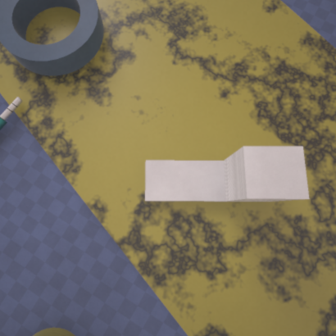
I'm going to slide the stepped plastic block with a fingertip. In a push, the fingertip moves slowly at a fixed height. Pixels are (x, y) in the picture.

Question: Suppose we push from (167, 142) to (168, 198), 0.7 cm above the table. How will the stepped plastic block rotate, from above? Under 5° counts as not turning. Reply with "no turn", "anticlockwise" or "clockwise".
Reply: anticlockwise
